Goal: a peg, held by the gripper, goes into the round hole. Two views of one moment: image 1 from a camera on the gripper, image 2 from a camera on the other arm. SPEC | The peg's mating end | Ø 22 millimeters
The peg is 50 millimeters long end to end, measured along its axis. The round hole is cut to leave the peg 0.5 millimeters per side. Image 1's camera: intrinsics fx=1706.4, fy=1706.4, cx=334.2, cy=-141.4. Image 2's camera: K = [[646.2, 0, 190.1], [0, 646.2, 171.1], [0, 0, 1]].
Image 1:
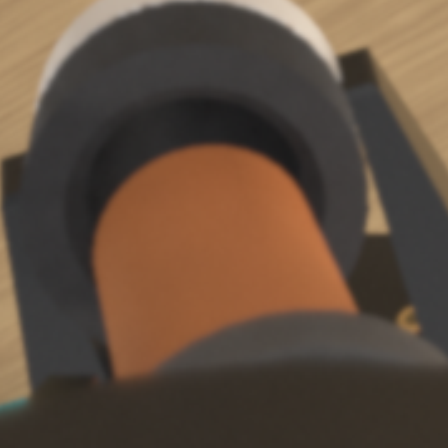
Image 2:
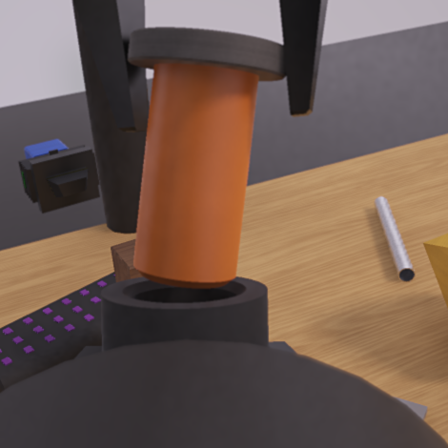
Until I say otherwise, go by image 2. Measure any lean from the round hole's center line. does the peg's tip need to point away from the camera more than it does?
no
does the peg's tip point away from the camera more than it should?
yes
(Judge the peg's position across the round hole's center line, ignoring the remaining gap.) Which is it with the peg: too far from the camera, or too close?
Too close to the camera, 2 mm.
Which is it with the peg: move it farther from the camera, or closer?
Move it farther from the camera, 2 mm.
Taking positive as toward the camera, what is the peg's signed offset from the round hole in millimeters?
+2 mm
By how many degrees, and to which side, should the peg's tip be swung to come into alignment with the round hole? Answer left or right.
7 degrees, right
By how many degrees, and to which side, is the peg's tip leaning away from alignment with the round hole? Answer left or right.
7 degrees, left
